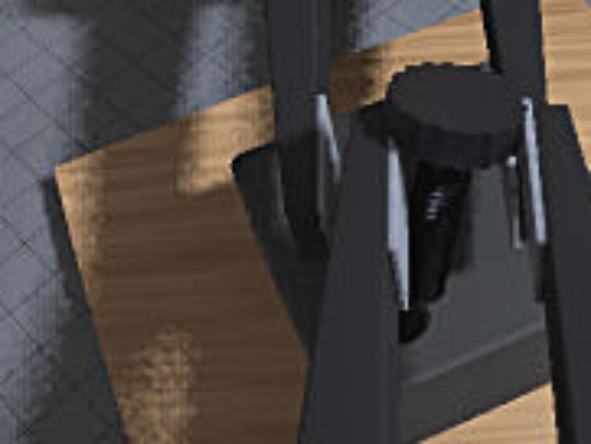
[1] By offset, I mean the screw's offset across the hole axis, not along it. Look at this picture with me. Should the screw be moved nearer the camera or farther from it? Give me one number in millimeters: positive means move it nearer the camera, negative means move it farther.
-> -3 mm
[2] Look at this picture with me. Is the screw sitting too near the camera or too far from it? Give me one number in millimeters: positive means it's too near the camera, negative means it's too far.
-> +3 mm
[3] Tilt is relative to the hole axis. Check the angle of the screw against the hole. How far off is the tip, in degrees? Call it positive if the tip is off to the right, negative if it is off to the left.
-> -15.1°
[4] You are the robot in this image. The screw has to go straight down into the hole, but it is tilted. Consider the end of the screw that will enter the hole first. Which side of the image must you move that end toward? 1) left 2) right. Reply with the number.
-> 2
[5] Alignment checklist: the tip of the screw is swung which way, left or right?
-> left
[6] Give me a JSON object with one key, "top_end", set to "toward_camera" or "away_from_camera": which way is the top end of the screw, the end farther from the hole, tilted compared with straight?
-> {"top_end": "away_from_camera"}
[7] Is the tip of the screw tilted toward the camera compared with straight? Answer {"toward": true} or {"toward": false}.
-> {"toward": true}
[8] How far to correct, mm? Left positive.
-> 4 mm
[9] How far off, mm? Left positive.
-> -4 mm
